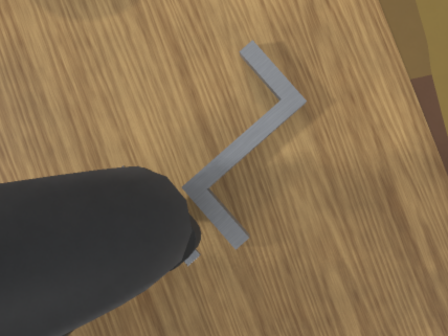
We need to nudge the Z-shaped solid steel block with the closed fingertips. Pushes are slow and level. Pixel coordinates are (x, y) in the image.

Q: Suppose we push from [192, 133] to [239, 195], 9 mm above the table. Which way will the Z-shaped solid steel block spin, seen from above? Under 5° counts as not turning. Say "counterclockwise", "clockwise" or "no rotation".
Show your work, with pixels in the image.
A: In the image, it goes mostly down.
The center of mass is at [244, 144].
The push's line passes left of the center of mass.
Pushing down, left of the center of mass, turns it counterclockwise.
Answer: counterclockwise
